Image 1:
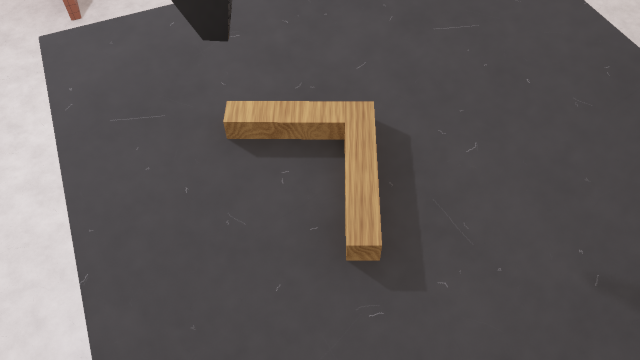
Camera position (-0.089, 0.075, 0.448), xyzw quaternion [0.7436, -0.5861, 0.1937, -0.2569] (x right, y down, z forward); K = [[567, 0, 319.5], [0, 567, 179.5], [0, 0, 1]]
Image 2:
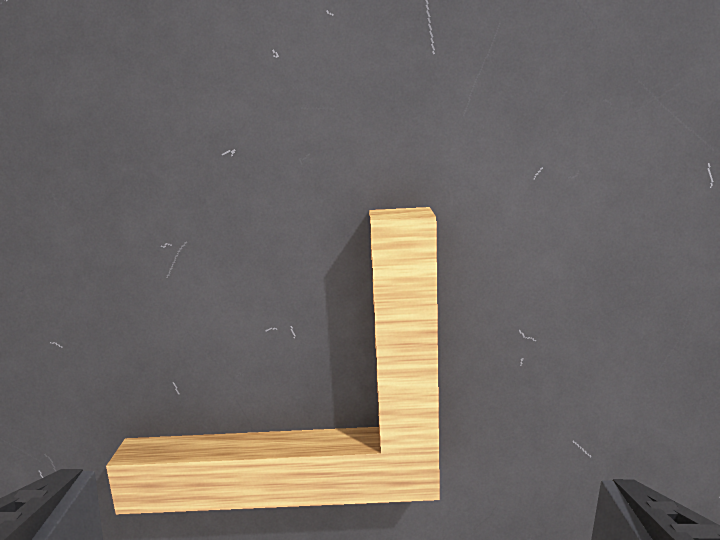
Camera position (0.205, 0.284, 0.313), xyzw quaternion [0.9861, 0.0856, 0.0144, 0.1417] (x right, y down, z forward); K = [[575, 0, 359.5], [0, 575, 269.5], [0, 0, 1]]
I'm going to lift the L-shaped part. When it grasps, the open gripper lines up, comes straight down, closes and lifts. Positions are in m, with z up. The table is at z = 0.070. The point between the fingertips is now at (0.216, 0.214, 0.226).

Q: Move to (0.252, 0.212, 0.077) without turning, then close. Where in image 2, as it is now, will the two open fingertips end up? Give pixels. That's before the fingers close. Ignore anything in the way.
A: (332, 289) and (537, 293)

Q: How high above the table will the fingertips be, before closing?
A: 0.007 m

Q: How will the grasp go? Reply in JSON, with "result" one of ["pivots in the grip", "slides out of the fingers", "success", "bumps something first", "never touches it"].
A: {"result": "success"}

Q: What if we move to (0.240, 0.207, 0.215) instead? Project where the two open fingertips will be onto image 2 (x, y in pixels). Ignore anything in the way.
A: (242, 517) and (677, 525)

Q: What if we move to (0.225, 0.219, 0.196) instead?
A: (196, 404) and (585, 412)
